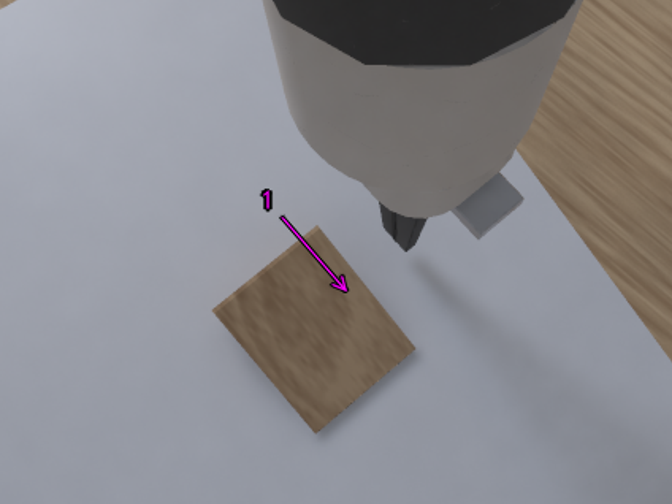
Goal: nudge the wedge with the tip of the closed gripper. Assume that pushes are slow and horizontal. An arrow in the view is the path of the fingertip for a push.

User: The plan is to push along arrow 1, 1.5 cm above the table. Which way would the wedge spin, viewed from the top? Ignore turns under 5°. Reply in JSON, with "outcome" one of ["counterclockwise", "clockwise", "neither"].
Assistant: {"outcome": "clockwise"}
